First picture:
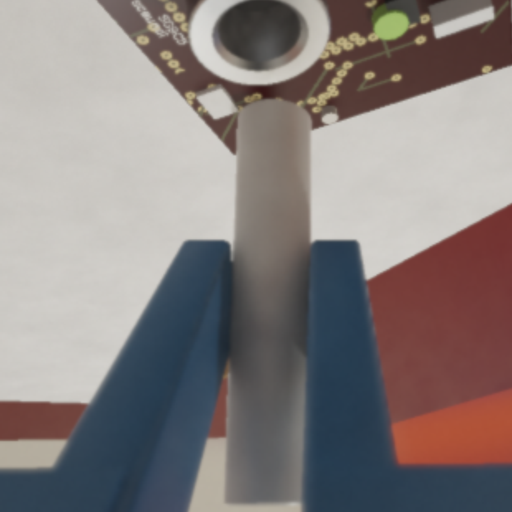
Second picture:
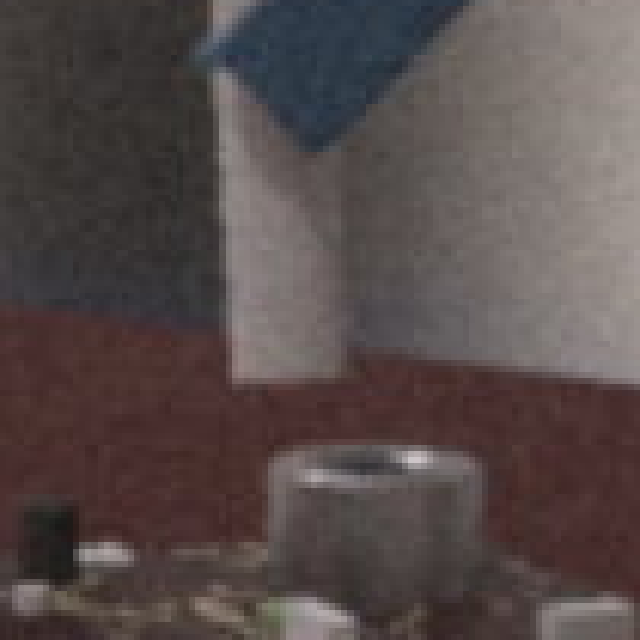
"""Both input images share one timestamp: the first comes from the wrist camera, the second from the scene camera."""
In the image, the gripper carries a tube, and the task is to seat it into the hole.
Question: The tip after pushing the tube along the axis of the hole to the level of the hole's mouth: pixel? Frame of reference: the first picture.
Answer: x=268, y=77
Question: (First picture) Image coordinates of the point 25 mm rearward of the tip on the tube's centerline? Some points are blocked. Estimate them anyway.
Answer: x=272, y=258
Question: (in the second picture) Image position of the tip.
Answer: x=290, y=378
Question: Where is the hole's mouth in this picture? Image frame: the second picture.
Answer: x=376, y=462
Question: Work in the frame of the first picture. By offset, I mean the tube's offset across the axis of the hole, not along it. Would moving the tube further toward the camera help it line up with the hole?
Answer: Yes
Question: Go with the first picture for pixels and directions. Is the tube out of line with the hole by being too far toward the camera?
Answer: No
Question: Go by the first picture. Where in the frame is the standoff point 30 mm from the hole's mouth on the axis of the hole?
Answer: x=282, y=199
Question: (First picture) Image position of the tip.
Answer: x=274, y=121
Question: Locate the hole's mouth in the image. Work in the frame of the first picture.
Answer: x=260, y=37
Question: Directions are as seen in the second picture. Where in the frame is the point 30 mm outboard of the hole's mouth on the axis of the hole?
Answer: x=382, y=183
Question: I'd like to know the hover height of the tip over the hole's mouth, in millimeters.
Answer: 9
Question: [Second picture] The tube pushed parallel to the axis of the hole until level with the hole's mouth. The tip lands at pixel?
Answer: x=289, y=463
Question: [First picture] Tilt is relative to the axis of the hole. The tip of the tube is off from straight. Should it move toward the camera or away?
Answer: away
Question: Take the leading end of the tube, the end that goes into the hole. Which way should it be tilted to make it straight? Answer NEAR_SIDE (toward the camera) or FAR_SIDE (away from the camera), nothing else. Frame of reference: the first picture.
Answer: FAR_SIDE
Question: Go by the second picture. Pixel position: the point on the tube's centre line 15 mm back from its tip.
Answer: x=283, y=236
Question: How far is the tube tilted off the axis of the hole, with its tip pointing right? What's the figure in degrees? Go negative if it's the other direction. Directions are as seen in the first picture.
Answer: 8
